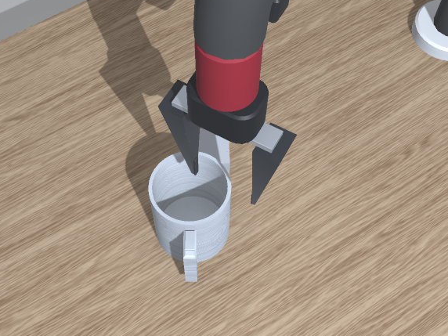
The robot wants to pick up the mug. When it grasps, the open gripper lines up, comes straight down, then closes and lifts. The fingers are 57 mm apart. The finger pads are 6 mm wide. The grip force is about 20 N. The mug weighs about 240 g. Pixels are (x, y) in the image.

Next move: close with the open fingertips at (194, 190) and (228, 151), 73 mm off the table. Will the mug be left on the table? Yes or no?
No
